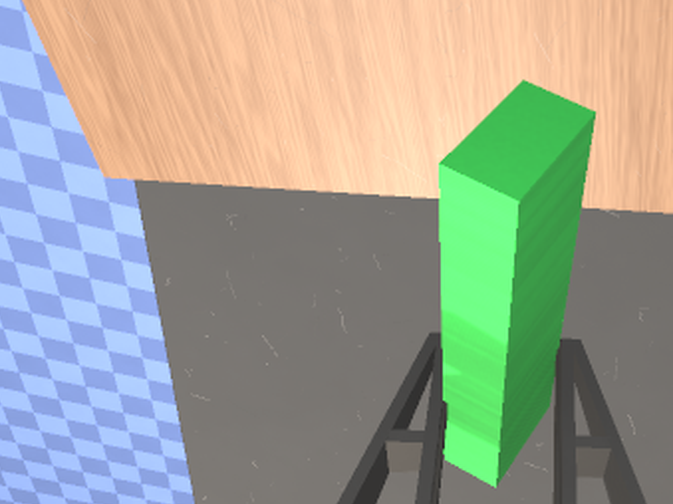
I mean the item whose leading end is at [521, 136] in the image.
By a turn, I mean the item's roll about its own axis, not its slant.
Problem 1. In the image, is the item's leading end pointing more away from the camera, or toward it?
Toward
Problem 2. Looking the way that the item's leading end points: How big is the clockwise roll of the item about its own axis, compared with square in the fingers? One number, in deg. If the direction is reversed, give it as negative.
-28.8
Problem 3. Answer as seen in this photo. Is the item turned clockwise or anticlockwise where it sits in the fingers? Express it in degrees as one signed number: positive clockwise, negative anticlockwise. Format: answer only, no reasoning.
28.8
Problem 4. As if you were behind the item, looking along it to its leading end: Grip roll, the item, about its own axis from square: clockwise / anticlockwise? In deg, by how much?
Anticlockwise, 28.8 degrees
